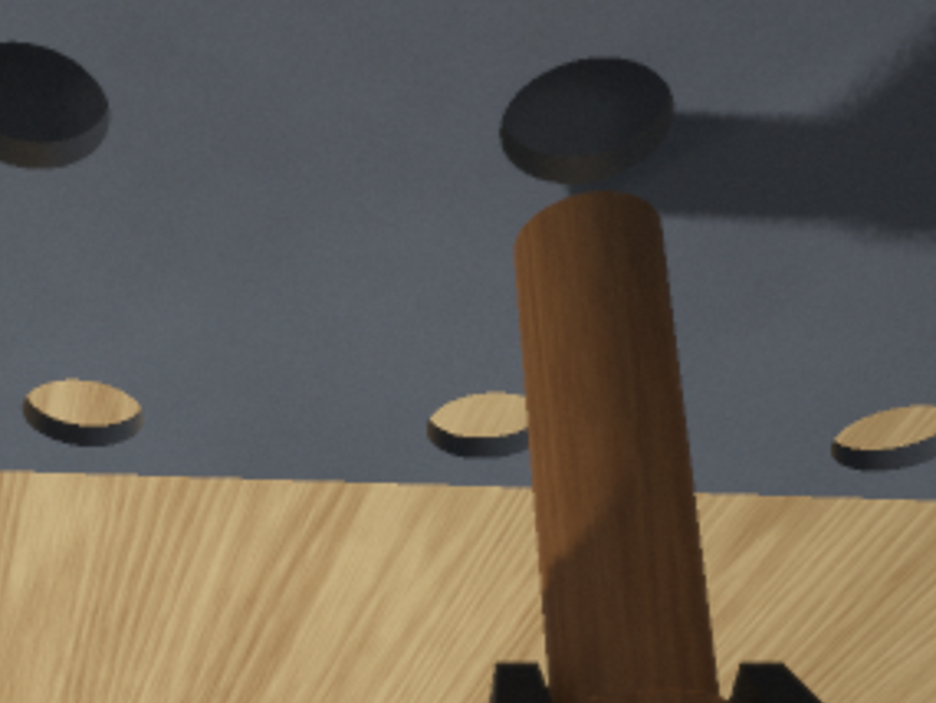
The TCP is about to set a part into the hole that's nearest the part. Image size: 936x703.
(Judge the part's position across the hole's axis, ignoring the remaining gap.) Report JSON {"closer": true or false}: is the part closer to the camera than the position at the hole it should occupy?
{"closer": false}
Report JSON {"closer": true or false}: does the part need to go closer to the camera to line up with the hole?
{"closer": true}
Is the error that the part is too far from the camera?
Yes
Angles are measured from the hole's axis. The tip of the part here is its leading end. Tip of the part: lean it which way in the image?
Right
